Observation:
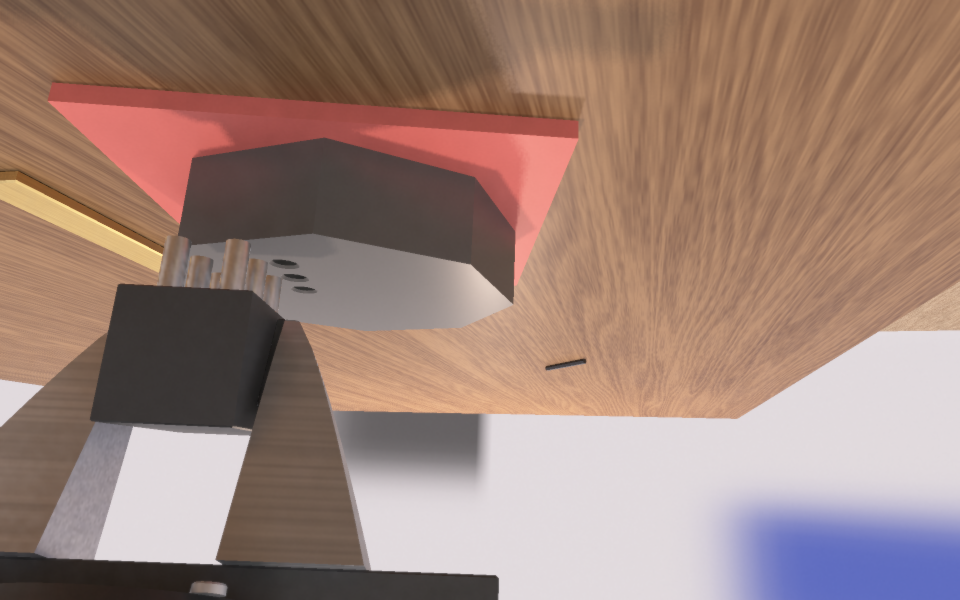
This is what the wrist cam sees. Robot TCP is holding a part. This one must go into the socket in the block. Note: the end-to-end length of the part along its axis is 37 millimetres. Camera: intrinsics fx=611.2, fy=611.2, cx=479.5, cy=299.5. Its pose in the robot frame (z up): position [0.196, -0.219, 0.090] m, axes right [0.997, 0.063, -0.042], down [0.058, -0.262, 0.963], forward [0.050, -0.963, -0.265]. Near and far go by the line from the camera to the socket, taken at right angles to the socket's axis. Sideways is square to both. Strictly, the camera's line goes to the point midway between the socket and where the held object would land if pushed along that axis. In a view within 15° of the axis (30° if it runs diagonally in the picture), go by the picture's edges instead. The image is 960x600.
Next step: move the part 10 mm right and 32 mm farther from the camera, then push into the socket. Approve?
Yes. It's already straight, so go ahead.

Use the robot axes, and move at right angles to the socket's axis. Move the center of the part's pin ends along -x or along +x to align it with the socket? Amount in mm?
0 mm

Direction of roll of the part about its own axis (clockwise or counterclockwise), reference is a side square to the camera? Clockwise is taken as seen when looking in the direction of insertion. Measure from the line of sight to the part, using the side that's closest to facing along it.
Counterclockwise

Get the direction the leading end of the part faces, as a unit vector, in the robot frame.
[0.00, 0.00, -1.00]
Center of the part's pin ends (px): (229, 260)
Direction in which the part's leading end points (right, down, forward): [0.04, -0.96, 0.27]
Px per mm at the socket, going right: 3.8
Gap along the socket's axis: 7 mm
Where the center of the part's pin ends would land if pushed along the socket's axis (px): (234, 231)
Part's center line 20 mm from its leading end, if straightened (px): (215, 349)
